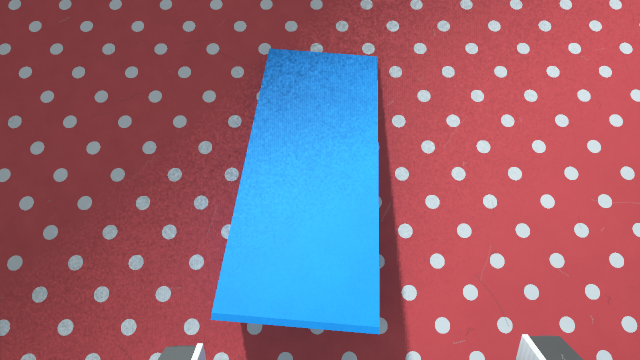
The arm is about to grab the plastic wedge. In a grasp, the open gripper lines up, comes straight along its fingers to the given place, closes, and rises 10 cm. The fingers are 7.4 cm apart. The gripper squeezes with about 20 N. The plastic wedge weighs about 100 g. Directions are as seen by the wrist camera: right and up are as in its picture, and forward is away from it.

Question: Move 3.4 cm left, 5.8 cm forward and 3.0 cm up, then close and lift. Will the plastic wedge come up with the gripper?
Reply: No.

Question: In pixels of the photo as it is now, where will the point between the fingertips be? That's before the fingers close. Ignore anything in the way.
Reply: (260, 205)

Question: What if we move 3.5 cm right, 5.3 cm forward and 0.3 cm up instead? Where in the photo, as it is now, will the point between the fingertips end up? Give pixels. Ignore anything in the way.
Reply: (436, 275)
